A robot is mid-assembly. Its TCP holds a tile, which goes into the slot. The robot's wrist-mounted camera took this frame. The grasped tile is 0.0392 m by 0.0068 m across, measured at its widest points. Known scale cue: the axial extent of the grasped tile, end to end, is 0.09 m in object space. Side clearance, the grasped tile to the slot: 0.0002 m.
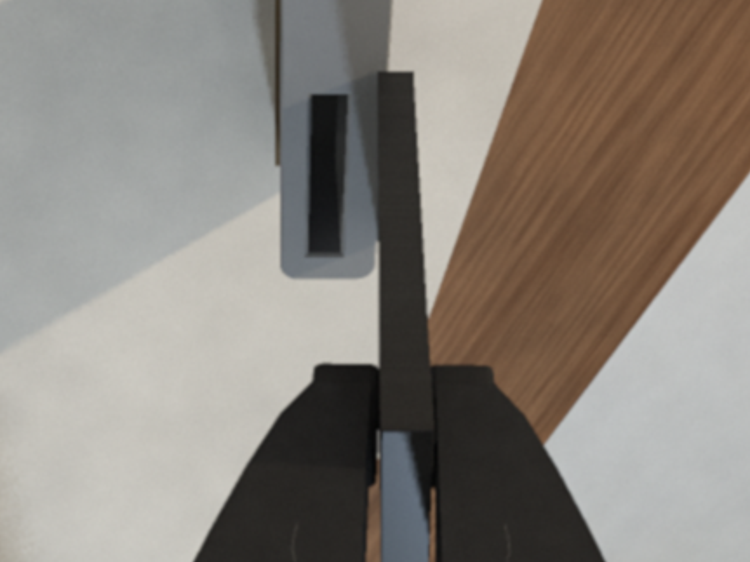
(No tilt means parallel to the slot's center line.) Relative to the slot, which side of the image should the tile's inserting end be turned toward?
Left
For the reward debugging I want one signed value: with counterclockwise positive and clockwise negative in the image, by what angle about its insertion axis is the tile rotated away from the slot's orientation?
3.0°
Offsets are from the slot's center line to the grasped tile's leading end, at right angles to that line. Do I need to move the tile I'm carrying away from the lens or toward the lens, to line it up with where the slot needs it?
I need to move it away from the lens.
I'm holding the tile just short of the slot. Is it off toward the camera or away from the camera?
It's off toward the camera.
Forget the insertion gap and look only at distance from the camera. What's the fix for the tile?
Move it away from the camera.
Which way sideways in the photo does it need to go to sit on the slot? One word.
left
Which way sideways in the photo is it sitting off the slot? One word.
right
